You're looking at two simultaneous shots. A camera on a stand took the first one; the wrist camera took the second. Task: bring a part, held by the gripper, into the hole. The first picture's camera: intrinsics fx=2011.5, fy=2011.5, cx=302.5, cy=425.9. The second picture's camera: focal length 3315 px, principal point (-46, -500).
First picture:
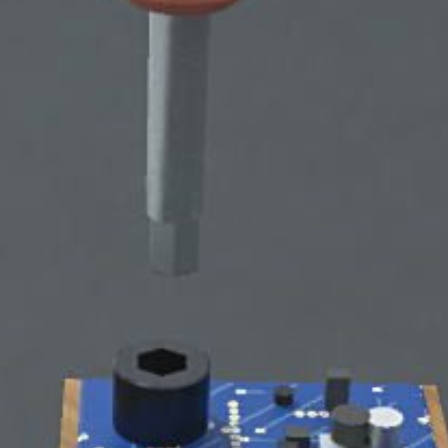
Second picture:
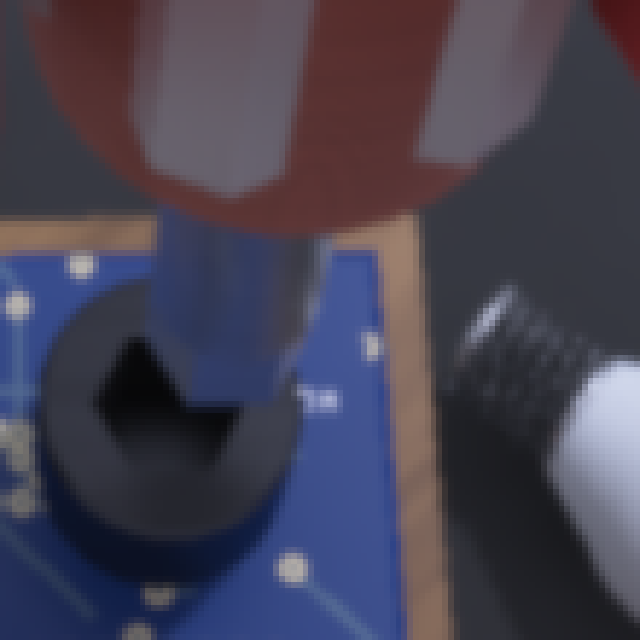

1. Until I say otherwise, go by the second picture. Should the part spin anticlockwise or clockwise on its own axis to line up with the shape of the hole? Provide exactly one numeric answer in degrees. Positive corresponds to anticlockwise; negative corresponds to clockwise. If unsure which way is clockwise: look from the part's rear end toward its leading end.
0

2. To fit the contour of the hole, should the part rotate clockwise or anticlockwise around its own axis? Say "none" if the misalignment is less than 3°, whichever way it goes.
none

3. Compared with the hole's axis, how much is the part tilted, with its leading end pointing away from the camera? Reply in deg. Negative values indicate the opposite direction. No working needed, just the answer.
0

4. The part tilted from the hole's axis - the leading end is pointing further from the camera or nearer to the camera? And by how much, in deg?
0°

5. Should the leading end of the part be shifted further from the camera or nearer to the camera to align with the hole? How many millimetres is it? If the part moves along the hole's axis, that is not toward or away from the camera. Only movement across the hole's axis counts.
0.9 mm further

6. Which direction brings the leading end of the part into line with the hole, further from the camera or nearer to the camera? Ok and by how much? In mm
0.9 mm further

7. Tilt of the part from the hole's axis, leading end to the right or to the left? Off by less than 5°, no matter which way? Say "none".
none
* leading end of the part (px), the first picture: (173, 266)
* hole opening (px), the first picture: (162, 361)
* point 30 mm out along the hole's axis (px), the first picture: (165, 199)
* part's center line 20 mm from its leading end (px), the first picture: (176, 154)
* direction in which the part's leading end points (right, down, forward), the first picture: [-0.06, 0.84, 0.53]
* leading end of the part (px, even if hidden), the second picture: (226, 338)
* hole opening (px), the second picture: (169, 402)
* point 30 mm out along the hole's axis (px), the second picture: (196, 233)
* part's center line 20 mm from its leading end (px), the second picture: (246, 215)
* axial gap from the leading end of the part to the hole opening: 16.9 mm
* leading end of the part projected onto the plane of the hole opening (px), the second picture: (209, 426)
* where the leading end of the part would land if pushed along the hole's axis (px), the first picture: (170, 355)

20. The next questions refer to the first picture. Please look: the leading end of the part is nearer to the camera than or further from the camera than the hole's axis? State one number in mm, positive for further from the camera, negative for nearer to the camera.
2.4

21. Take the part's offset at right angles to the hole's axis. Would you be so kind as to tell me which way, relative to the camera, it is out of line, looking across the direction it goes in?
Away from the camera
